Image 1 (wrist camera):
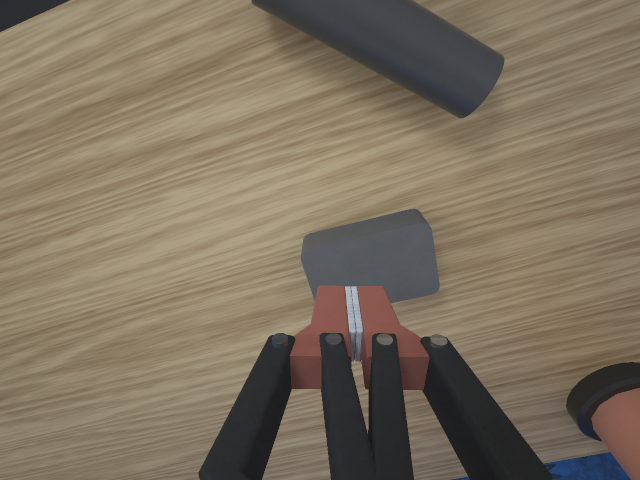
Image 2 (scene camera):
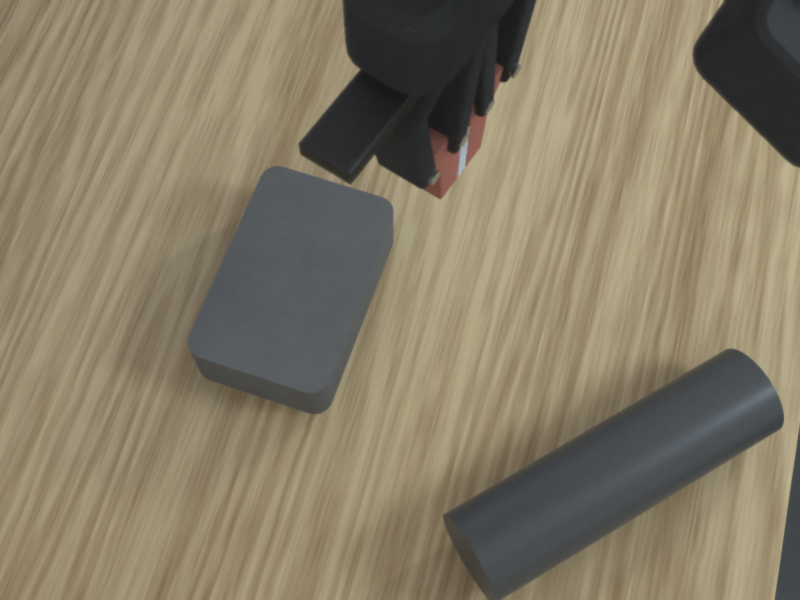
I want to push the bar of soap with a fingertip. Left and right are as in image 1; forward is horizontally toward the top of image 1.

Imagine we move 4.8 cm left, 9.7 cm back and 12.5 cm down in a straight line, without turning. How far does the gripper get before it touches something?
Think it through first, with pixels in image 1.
Path of the gripper's tip: (350, 300) to (277, 306)
Height above the table: 13.3 cm to 0.8 cm
Nothing is in the way.
Answer: All the way
